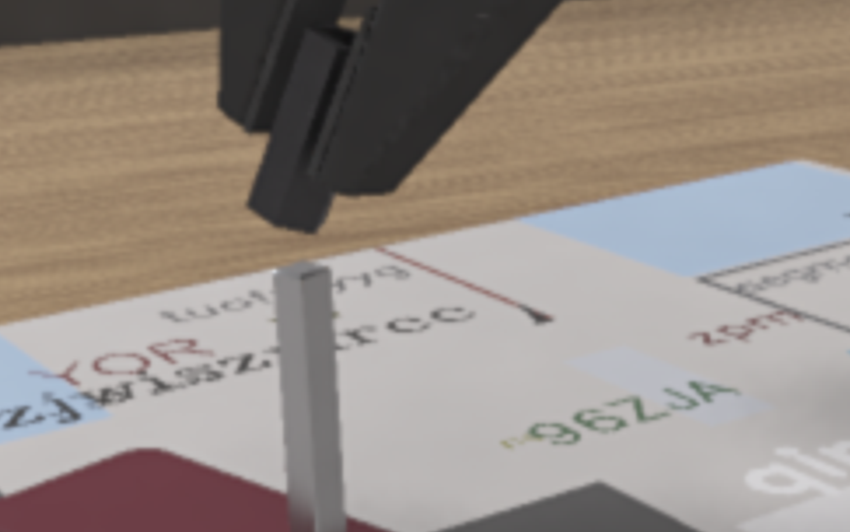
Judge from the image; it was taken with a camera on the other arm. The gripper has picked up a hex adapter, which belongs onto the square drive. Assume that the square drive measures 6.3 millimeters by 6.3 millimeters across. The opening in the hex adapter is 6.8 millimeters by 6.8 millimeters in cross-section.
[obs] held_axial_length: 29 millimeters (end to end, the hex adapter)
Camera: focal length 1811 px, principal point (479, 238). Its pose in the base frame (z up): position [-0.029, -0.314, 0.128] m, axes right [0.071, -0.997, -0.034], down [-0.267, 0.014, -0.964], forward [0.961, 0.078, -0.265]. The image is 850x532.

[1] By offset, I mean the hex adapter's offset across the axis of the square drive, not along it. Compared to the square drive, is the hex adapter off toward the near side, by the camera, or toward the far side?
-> Toward the far side, 3 mm.
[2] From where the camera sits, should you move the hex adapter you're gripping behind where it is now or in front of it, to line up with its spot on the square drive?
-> In front
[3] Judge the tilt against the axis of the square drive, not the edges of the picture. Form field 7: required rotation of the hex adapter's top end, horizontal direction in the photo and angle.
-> Left, 22°
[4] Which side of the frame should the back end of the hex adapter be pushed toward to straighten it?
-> Left
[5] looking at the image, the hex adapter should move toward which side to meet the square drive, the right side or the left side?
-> the right side
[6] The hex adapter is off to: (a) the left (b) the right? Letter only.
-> a
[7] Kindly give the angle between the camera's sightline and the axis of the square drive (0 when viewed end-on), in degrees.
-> 74°
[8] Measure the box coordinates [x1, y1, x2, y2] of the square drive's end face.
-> [275, 260, 327, 274]
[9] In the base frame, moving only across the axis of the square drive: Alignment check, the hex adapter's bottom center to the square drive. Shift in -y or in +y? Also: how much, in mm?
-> -y, 3 mm
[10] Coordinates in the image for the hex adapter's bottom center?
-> (285, 215)
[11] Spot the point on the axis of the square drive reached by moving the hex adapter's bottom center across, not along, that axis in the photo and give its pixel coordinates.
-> (298, 220)
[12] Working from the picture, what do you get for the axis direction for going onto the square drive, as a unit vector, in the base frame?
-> [0.00, 0.00, -1.00]
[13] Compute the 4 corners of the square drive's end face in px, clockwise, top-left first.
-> (275, 268), (302, 260), (327, 266), (300, 274)
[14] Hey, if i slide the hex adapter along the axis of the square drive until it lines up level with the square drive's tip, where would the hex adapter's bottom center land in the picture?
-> (288, 261)
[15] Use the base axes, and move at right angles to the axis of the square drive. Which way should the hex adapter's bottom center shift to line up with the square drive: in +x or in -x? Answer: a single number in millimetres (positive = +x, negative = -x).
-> -3
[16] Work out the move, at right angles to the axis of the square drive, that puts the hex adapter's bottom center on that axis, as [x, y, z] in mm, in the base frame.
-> [-3.1, -2.5, 0.0]
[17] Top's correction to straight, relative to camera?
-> 9° away from the camera.
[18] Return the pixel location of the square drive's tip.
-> (301, 267)
